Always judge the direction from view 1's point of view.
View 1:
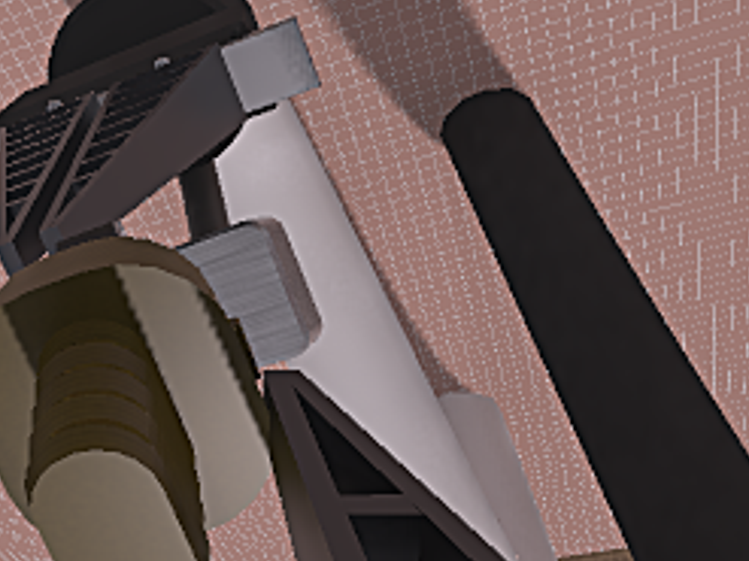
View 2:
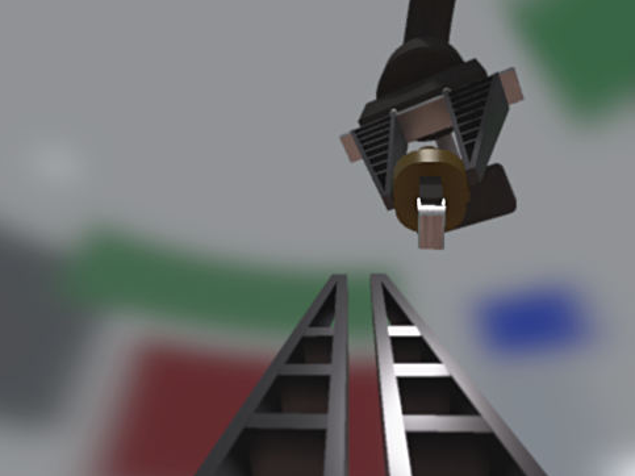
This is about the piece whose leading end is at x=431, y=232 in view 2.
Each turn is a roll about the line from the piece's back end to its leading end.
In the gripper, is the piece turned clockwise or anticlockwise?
Anticlockwise
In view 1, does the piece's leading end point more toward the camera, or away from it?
Away
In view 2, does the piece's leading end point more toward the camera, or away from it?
Toward
